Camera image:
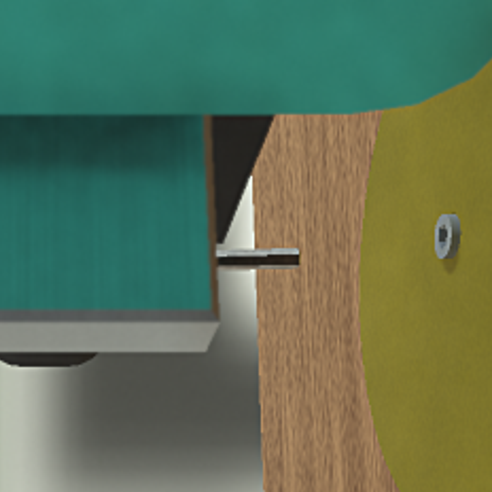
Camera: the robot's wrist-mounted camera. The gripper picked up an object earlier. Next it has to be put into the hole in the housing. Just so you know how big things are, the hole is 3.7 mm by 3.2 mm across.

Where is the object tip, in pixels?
[298, 258]

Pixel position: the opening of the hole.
[442, 236]

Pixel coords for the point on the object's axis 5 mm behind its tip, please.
[264, 259]

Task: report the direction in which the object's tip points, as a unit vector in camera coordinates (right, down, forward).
[1.00, -0.02, -0.07]

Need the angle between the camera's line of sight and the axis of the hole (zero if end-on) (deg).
69.2

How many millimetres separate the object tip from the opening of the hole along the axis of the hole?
22.6 mm

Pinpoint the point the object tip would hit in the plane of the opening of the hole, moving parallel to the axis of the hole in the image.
[450, 258]

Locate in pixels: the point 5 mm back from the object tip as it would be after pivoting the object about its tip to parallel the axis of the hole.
[265, 258]

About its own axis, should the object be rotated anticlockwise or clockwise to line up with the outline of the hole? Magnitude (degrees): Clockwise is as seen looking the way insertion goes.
Unclear from this view: somewhere between 37.0 degrees clockwise and 11.0 degrees anticlockwise. A closer look or another angle would help.

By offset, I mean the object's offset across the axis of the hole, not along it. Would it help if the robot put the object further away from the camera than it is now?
Yes
